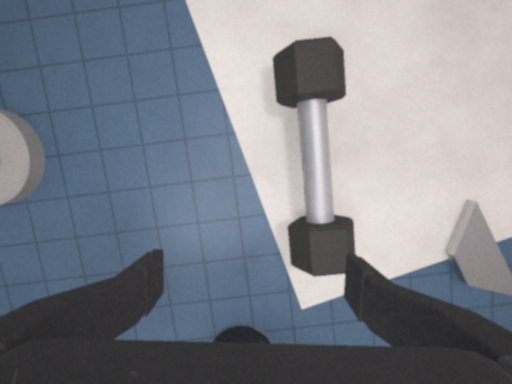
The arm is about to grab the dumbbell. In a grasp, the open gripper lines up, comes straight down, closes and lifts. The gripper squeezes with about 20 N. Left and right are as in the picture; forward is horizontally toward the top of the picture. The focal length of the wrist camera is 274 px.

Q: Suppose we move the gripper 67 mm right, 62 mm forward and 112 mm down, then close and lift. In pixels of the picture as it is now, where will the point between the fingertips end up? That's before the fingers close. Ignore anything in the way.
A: [331, 152]

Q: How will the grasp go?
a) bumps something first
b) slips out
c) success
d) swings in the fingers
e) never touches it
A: c

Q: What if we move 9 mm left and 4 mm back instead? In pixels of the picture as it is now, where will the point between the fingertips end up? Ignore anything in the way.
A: [235, 280]

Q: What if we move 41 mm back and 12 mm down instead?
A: [254, 332]

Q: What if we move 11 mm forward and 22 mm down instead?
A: [254, 238]

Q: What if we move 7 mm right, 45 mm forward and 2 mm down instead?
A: [267, 183]

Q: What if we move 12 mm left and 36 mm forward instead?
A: [229, 201]

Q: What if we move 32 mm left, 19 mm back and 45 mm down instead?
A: [207, 272]

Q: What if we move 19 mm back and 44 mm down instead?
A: [254, 272]
